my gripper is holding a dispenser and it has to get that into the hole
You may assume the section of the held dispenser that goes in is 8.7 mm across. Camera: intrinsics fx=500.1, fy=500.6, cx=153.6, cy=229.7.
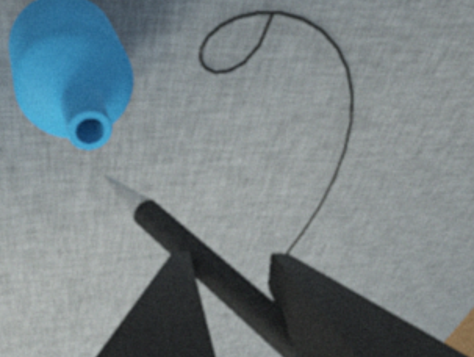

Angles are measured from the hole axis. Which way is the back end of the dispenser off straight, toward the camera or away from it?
Away from the camera, by 6°.
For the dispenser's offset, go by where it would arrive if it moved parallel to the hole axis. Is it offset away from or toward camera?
Away
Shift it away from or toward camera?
Toward
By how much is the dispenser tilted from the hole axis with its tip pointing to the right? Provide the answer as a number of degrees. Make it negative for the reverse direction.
-22
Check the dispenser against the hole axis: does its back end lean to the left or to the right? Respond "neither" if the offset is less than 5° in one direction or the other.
right
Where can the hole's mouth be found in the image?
(90, 131)
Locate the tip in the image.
(107, 178)
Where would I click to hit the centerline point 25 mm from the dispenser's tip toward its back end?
(151, 217)
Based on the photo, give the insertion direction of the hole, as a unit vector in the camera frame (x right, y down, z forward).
[-0.26, -0.67, 0.70]
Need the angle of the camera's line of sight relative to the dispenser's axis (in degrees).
48
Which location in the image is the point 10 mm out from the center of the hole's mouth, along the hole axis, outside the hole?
(95, 145)
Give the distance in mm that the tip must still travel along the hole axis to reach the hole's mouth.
23.7 mm
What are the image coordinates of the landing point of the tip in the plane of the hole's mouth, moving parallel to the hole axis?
(95, 141)
